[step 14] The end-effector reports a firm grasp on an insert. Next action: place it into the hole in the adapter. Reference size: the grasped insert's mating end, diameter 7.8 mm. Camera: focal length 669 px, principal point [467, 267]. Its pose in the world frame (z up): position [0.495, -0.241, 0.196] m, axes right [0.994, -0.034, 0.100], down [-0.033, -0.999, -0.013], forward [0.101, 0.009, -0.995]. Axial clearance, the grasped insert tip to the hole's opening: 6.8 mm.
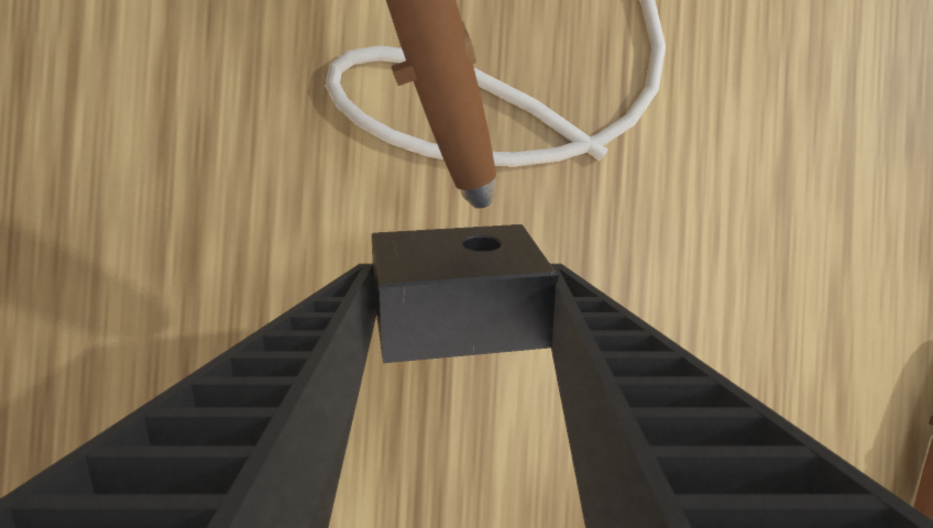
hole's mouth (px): [481, 243]
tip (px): [483, 203]
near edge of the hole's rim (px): [481, 250]
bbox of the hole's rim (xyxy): [462, 235, 500, 250]
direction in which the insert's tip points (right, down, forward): [0.28, 0.82, 0.50]
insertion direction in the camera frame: [-0.01, 0.90, 0.43]
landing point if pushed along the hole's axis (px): [482, 232]
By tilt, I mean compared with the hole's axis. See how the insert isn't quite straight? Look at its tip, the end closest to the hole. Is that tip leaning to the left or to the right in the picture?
Right
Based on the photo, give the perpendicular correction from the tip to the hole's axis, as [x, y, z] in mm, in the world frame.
[-0.9, -2.6, 5.3]
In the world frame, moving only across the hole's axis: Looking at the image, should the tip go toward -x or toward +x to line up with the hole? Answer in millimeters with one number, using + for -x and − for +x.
0.9
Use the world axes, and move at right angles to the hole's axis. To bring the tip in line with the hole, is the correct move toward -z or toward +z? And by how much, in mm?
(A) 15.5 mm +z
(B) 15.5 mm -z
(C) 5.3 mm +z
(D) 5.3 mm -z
C
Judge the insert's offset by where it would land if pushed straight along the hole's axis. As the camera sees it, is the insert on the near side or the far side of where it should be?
the far side
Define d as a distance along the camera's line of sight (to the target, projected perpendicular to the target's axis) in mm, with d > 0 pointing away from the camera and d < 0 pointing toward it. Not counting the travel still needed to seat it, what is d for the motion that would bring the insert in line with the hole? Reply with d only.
-6.0
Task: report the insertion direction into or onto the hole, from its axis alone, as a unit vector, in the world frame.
[0.00, -0.90, -0.44]
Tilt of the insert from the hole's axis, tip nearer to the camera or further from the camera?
further
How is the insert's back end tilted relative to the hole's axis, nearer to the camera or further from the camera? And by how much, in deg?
nearer, 7°
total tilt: 18°
